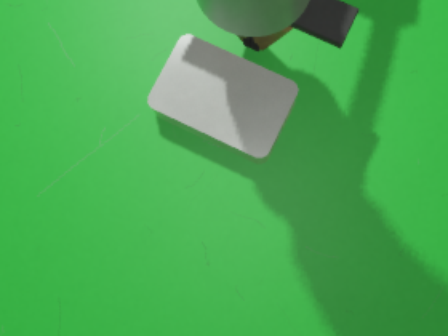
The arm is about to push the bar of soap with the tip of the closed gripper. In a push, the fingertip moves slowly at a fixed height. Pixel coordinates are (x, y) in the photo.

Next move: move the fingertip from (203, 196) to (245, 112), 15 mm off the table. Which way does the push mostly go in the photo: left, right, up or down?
up

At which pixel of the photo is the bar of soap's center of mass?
(224, 99)

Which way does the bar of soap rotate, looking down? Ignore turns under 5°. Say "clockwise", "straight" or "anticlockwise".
anticlockwise
